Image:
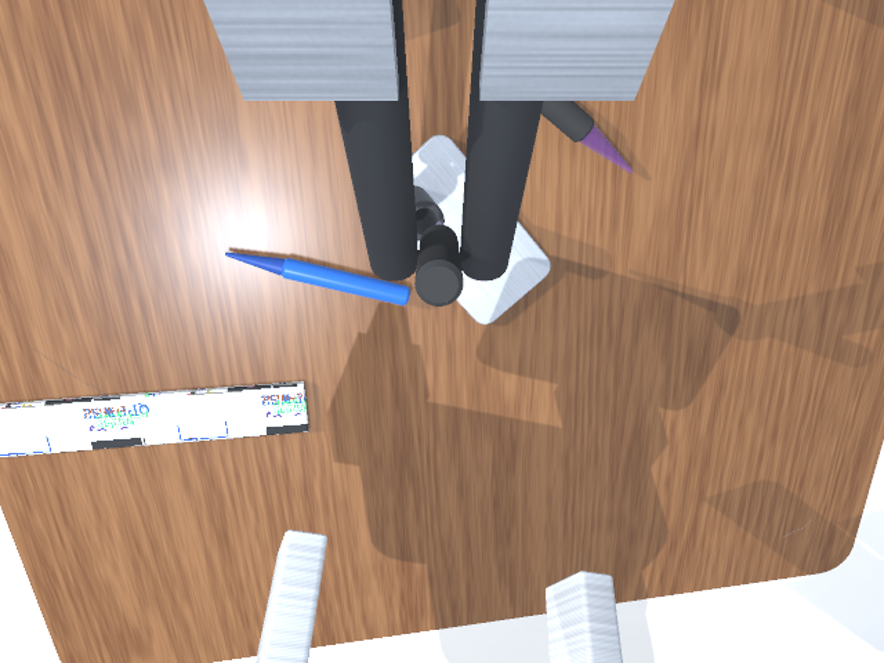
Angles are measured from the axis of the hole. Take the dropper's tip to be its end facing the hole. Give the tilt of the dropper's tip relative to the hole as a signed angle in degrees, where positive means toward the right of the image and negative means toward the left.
+8°
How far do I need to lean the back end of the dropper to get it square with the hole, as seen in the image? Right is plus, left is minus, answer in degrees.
8°
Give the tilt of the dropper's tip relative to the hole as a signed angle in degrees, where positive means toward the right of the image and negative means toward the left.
+8°
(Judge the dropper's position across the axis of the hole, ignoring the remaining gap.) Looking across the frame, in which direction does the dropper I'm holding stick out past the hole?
To the right.
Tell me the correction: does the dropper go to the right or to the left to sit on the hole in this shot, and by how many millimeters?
To the left, 3.6 millimeters
